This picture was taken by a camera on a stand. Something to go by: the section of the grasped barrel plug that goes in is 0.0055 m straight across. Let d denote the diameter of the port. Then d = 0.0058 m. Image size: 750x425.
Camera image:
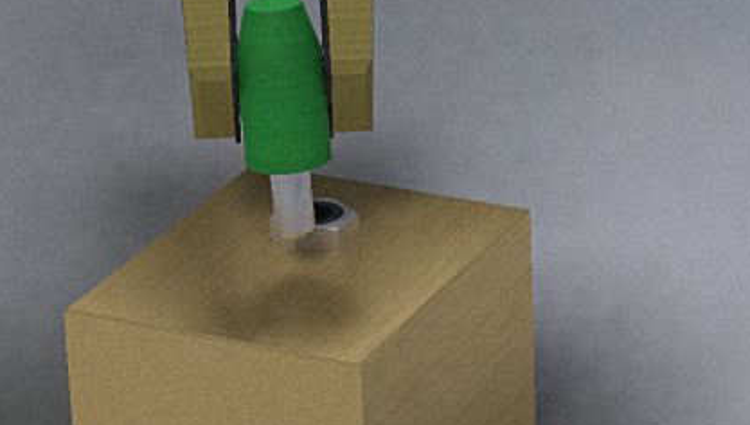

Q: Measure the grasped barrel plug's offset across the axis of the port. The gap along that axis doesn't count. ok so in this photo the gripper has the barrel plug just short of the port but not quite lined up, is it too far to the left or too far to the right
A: too far to the left
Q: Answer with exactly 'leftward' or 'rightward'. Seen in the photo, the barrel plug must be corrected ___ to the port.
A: rightward
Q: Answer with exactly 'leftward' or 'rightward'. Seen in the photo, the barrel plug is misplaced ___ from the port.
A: leftward
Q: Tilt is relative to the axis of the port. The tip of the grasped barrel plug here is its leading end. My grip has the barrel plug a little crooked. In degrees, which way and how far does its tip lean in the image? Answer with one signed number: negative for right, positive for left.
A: -3°
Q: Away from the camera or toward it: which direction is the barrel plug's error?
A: Toward the camera.
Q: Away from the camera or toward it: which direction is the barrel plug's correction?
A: Away from the camera.
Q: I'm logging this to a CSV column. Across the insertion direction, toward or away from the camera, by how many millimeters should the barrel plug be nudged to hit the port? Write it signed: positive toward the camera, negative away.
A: -12.3
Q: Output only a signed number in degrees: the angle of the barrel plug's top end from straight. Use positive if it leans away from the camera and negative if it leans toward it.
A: 4
